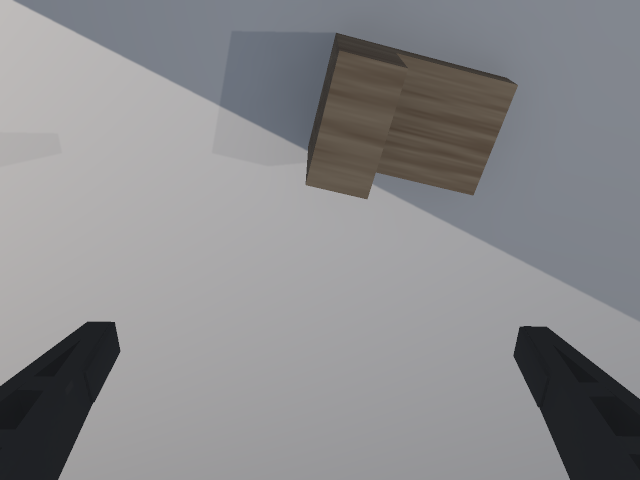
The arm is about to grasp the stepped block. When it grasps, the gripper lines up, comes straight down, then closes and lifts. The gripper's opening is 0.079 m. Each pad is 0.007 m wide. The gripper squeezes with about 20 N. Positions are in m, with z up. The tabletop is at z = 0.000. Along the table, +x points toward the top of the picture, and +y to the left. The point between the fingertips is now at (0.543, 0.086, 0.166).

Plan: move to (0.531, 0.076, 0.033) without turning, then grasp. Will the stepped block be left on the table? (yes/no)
no

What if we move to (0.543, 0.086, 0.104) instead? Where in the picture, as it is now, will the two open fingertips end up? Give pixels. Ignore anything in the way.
(187, 208) and (450, 211)

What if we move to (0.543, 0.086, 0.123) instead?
(171, 237) and (465, 241)

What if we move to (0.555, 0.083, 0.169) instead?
(118, 292) and (547, 297)

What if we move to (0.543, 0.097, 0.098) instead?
(153, 202) and (408, 205)

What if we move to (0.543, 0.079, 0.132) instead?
(188, 252) and (498, 256)

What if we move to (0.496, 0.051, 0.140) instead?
(299, 416) and (581, 419)
